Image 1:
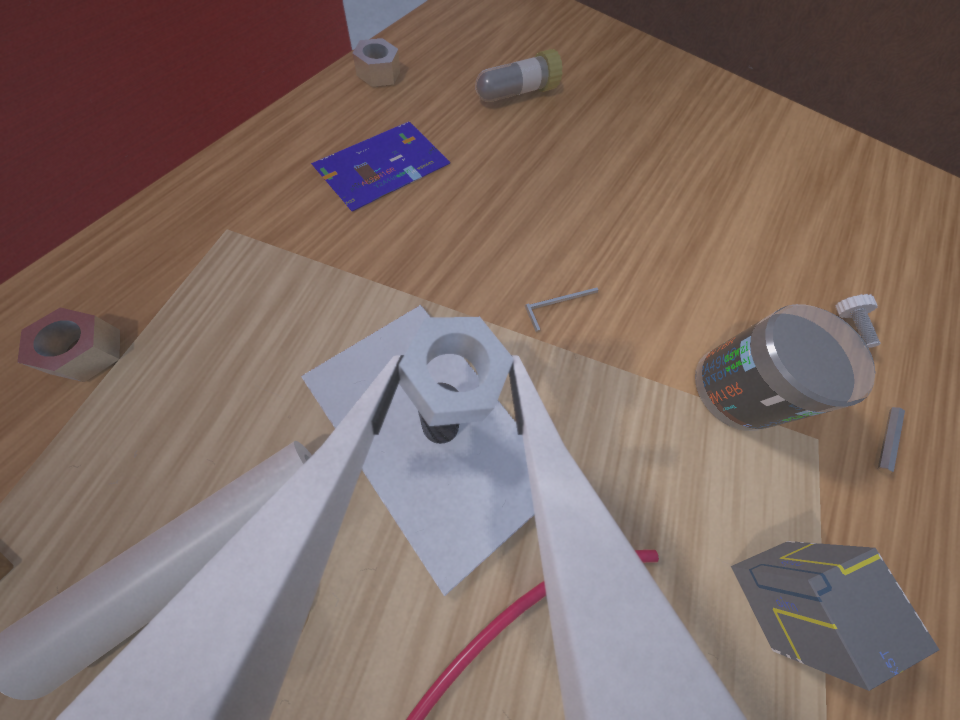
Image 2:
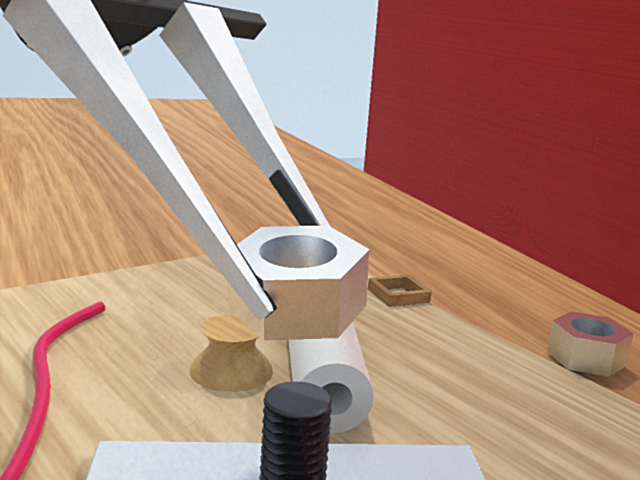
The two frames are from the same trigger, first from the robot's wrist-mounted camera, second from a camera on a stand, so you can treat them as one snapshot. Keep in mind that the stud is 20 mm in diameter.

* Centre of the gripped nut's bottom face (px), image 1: (451, 379)
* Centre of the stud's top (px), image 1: (440, 403)
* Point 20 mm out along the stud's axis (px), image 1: (440, 388)
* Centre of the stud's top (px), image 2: (298, 396)
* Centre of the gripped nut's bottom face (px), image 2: (297, 308)
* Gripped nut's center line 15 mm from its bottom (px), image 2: (298, 257)
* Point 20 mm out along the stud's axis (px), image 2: (302, 332)
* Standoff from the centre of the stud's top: 29 mm
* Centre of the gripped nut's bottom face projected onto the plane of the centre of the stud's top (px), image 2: (291, 403)
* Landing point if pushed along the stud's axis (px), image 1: (449, 402)
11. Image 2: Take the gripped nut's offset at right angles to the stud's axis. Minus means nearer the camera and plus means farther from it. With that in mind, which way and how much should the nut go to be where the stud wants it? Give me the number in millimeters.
+4 mm
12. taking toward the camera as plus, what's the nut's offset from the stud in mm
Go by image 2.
+4 mm
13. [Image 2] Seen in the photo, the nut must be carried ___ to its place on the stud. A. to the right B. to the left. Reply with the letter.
A
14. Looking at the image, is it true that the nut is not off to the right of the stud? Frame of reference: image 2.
Yes
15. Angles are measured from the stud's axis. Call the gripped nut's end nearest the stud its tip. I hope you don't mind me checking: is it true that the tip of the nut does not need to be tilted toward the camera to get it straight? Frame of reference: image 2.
No
